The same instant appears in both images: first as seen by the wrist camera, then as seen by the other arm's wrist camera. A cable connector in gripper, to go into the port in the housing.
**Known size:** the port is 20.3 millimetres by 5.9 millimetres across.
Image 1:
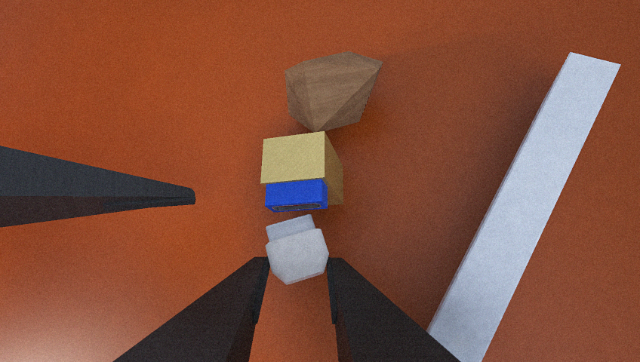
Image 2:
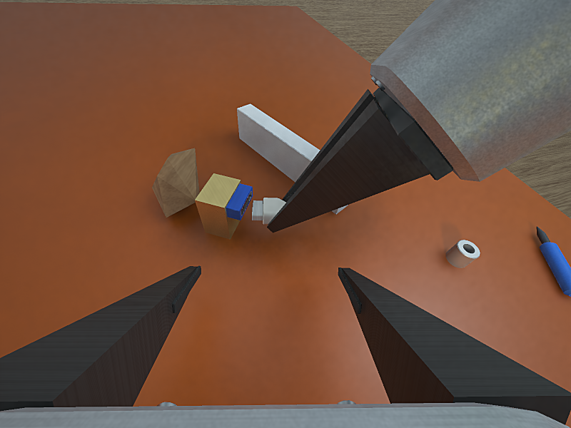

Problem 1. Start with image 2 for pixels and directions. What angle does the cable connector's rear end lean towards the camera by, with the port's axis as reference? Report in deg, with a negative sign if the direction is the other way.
-12.6
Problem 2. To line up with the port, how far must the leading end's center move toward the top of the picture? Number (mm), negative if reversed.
3.8
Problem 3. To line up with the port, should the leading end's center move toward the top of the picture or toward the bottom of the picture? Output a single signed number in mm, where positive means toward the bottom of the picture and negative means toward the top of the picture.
-3.8
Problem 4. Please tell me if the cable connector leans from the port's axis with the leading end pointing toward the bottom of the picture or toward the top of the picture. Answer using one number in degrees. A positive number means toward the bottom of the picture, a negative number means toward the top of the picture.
12.8
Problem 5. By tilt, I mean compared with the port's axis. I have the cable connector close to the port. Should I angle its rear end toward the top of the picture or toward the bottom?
Bottom
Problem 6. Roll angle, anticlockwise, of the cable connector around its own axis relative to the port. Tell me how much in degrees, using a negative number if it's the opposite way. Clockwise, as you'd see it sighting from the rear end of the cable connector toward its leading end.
-17.6
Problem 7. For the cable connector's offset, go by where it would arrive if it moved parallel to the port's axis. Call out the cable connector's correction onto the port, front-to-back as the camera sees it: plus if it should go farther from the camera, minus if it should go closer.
+1.3 mm
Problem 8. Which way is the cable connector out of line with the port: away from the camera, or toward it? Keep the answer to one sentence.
It is out of line toward the camera.
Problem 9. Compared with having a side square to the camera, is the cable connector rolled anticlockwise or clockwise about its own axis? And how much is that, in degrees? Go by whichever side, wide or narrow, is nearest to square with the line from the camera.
anticlockwise, 32.8 degrees
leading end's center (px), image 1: (288, 221)
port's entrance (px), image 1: (296, 207)
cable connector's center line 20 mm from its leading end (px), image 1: (301, 267)
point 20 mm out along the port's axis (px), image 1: (295, 254)
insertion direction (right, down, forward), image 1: [0.00, -0.93, 0.36]
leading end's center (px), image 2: (252, 210)
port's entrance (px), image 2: (246, 203)
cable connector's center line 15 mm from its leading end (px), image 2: (273, 210)
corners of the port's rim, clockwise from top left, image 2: (251, 190), (251, 196), (241, 216), (240, 210)
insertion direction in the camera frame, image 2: [-0.96, -0.25, 0.12]
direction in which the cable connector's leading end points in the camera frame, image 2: [-0.99, -0.03, -0.10]
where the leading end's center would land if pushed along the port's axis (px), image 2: (244, 208)
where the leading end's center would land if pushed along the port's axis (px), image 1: (289, 208)
